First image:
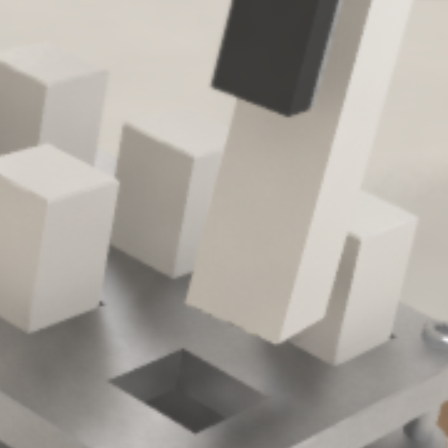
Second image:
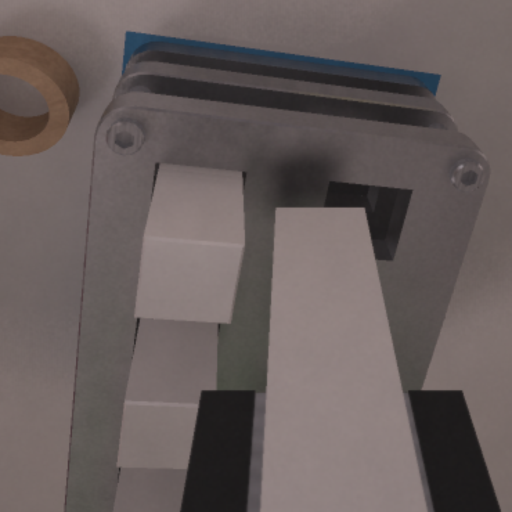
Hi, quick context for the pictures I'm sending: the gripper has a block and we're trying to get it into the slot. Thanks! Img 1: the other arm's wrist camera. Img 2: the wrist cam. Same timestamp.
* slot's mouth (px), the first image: (189, 389)
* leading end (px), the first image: (254, 312)
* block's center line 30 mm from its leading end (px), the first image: (307, 117)
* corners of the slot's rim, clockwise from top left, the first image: (106, 380), (183, 348), (270, 398), (195, 434)
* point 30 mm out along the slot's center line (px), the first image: (225, 198)
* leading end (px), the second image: (319, 243)
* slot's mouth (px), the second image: (362, 222)
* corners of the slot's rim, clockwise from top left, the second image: (329, 180), (413, 189), (393, 261), (313, 254)
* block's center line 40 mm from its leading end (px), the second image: (334, 464)
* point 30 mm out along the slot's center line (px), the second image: (406, 342)
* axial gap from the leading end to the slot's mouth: 10 mm
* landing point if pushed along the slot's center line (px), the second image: (311, 211)
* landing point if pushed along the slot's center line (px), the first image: (242, 372)

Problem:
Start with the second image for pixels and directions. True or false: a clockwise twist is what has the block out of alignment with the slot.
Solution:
False

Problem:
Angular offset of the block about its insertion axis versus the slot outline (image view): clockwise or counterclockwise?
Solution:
counterclockwise

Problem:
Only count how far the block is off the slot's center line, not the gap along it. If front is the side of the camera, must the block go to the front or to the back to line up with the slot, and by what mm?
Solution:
To the back, 6 mm.

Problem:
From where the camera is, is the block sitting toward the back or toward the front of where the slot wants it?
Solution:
front

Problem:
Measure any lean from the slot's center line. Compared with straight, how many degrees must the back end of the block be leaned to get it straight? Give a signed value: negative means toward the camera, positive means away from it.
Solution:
+2°

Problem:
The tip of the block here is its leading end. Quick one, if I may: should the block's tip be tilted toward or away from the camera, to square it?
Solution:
Toward

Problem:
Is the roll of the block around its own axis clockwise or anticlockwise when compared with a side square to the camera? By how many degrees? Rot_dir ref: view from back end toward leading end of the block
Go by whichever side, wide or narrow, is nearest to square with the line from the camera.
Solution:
clockwise, 4°

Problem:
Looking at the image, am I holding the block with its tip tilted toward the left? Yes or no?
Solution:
No

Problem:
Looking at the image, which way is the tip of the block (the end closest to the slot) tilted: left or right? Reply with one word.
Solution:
right

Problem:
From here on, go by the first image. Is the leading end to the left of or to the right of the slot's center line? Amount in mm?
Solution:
right, 7 mm
